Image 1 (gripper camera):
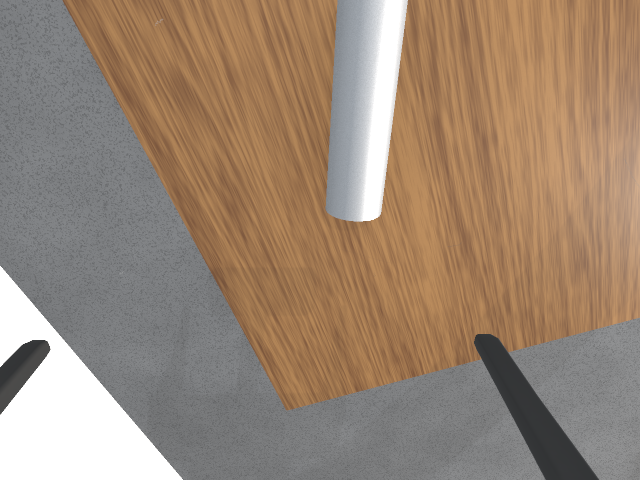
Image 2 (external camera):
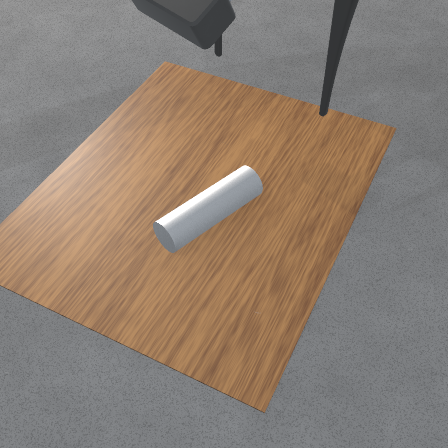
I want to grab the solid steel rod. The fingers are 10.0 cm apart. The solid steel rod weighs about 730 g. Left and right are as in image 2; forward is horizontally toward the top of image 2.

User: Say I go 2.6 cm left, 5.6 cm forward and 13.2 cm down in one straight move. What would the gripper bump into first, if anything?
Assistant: Nothing
